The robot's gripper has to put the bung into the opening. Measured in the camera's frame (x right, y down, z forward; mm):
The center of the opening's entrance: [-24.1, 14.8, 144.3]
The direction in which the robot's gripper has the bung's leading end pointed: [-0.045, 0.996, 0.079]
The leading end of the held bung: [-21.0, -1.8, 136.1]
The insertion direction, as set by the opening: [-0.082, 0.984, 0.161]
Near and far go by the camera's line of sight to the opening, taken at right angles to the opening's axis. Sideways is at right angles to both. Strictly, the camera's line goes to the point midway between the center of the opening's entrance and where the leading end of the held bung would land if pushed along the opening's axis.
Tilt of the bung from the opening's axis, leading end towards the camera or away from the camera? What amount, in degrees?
towards, 5 degrees
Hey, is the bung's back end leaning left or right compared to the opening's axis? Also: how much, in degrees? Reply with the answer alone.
left, 1 degree
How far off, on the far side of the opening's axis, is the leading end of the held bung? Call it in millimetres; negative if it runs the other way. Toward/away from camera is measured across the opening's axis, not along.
-5.6
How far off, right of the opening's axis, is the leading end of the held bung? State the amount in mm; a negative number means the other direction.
0.8
